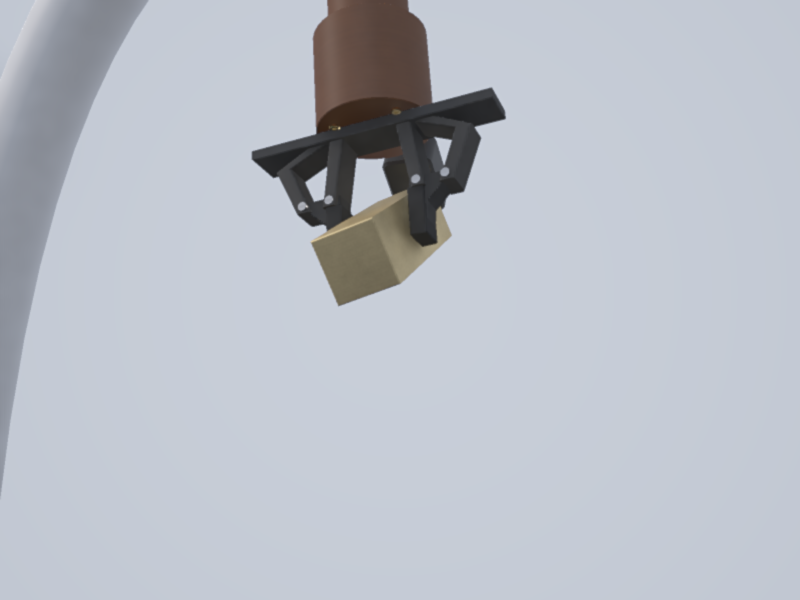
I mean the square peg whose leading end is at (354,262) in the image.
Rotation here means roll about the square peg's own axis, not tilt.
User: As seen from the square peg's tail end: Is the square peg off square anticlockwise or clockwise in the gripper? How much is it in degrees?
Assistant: 8.0 degrees clockwise
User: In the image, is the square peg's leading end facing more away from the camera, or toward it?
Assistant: toward
